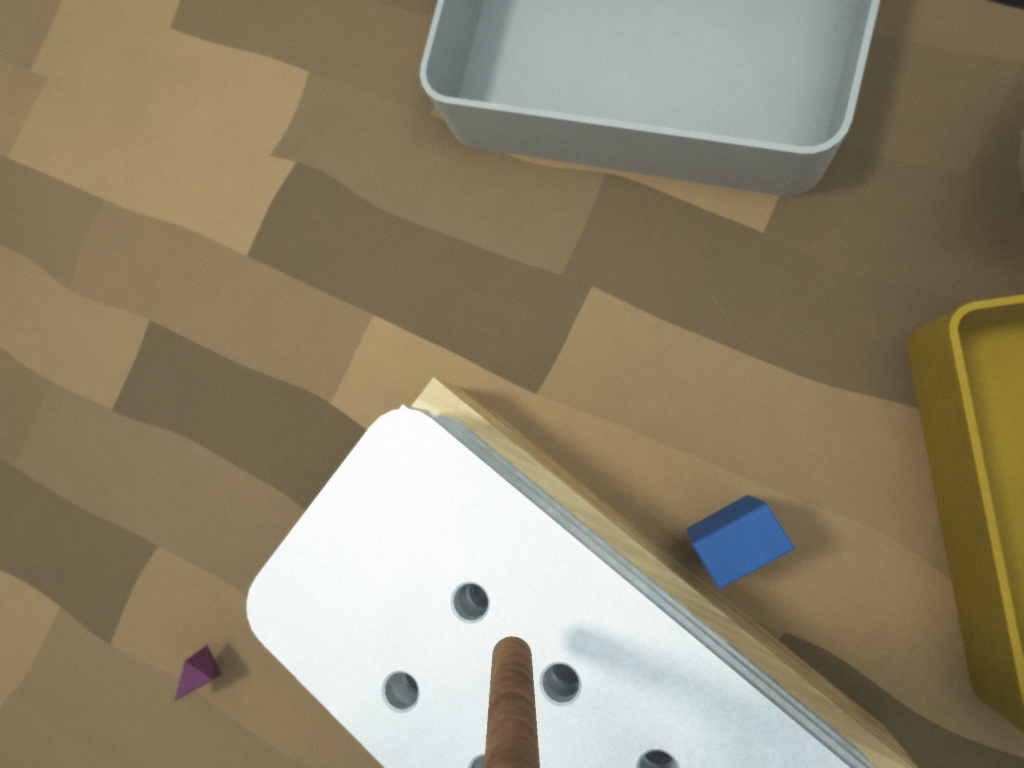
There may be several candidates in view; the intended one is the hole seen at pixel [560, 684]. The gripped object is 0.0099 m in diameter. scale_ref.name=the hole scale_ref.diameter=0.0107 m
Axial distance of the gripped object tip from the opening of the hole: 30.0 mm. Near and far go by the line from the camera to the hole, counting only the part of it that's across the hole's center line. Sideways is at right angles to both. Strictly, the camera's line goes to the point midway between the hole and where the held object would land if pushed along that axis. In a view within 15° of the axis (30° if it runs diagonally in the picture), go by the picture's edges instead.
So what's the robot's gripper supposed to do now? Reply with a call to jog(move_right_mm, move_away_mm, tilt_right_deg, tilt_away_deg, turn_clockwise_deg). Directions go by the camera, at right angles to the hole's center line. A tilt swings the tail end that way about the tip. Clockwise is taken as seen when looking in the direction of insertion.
jog(14.5, 9.2, -14, 1, 0)

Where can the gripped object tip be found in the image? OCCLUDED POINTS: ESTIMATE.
(511, 656)

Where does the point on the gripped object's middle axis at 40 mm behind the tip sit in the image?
(511, 739)

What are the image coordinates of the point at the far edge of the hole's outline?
(550, 699)

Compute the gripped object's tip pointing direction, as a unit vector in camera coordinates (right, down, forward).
[0.00, 0.00, 1.00]

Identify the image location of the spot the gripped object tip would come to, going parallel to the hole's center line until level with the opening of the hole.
(534, 627)

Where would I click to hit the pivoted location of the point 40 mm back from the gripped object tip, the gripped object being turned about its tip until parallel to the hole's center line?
(467, 714)
